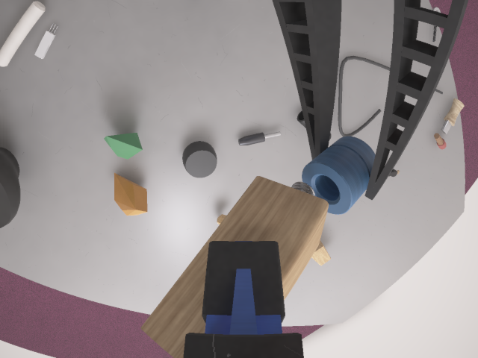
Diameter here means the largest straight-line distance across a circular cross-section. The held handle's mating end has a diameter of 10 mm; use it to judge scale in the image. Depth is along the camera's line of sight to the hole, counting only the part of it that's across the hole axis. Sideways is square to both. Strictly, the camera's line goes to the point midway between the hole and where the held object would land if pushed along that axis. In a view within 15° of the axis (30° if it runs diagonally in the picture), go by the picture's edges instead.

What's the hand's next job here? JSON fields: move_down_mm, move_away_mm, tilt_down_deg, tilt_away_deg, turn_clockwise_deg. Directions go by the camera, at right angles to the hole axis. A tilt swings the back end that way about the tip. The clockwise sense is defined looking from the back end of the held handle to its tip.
{"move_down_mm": 5.2, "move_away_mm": -5.2, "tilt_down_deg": -13, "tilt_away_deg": 9, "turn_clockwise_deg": 0}
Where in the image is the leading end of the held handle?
[303, 191]
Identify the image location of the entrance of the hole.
[325, 189]
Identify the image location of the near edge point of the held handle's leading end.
[309, 184]
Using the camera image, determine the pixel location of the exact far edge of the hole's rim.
[318, 195]
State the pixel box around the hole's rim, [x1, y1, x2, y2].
[313, 176, 337, 202]
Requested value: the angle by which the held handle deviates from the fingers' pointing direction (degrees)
34°
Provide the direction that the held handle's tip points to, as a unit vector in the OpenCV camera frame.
[0.55, -0.62, 0.56]
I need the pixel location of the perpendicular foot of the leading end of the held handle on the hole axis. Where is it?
[318, 196]
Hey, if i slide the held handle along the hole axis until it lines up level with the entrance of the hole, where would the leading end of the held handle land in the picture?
[310, 185]
